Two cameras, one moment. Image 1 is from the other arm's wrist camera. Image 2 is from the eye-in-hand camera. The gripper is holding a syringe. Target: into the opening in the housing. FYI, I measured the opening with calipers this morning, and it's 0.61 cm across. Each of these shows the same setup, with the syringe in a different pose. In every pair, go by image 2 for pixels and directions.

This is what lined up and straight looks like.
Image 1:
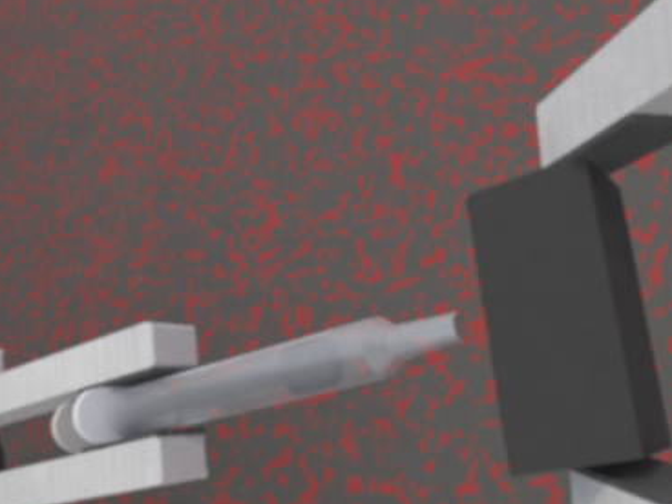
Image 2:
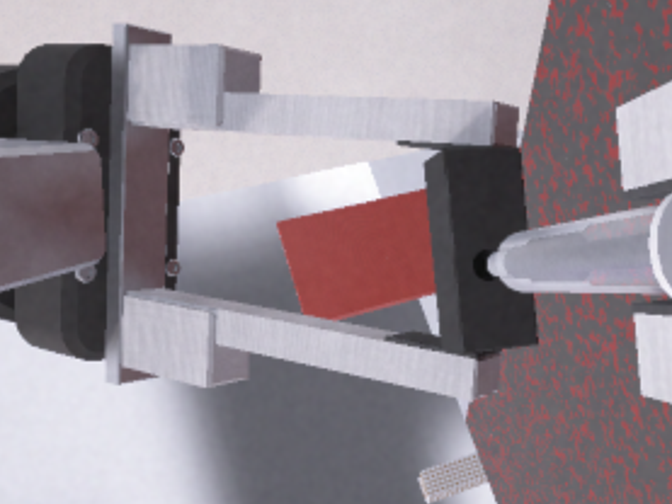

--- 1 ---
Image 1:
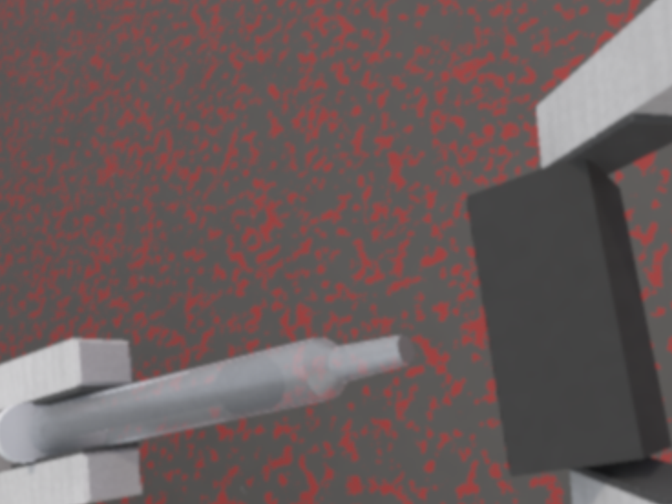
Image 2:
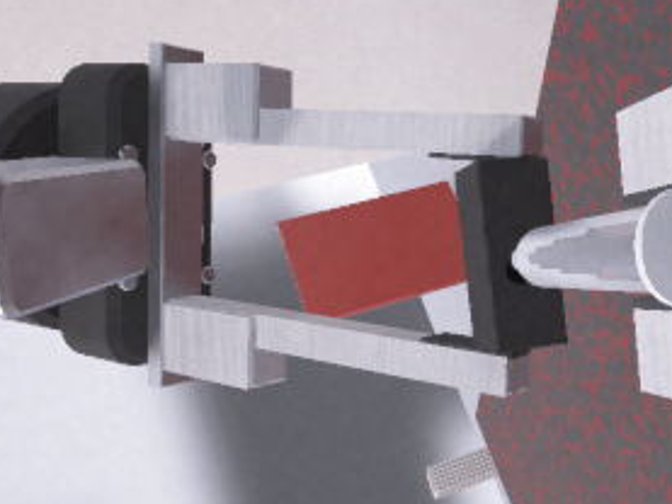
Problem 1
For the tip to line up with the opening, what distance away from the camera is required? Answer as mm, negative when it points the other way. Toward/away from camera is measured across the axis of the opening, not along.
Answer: 4.1
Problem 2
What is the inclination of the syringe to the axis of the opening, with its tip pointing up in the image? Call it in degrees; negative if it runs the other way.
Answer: 1
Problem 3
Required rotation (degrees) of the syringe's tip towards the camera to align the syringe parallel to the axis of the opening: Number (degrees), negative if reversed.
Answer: 4
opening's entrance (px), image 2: [519, 269]
